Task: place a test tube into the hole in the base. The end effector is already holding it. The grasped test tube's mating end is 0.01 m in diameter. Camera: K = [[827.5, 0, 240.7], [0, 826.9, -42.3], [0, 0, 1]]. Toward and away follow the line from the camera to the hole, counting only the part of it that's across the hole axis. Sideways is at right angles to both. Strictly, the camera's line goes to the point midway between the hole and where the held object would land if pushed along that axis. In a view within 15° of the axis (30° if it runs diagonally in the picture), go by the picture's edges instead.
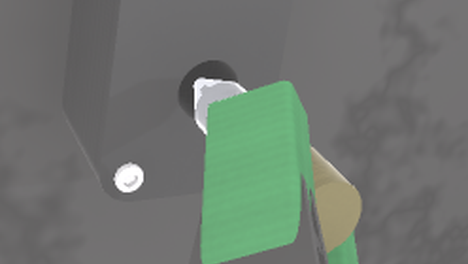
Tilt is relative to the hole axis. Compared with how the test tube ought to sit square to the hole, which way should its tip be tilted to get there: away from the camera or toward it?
Away from the camera
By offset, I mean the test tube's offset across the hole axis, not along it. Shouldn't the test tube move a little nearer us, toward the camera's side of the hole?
No
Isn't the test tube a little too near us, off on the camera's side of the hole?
Yes
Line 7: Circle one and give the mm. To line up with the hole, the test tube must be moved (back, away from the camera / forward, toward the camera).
Back, away from the camera, 3.6 mm
